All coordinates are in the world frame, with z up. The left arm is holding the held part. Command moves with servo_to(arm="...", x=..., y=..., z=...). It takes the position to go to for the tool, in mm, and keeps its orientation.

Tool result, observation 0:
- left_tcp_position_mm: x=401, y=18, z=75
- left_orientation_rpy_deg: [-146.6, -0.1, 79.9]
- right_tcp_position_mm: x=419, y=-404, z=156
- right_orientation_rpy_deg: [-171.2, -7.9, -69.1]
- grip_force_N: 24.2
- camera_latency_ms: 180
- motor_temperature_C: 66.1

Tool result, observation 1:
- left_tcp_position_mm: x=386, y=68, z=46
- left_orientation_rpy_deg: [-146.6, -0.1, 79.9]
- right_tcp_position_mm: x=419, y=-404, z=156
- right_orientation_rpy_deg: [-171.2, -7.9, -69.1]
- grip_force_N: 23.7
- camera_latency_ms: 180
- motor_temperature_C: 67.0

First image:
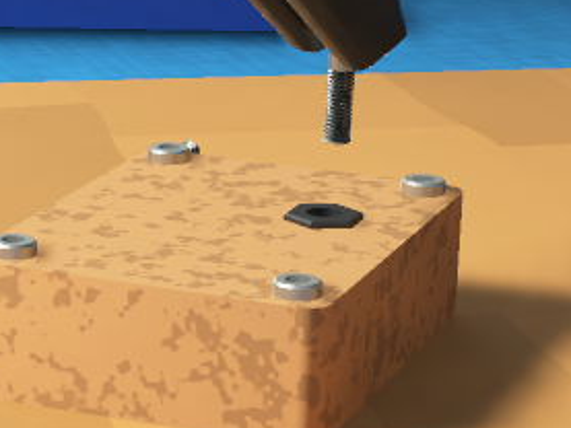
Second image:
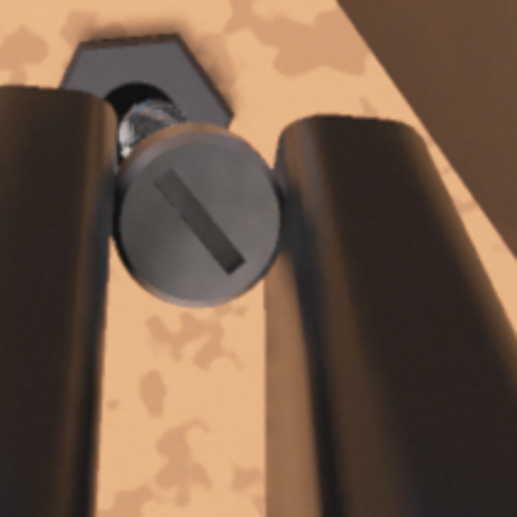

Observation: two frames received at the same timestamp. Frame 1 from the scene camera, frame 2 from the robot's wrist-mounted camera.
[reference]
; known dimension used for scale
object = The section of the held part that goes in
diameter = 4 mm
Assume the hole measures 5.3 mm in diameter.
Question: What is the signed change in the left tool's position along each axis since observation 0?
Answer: x=-15, y=50, z=-29
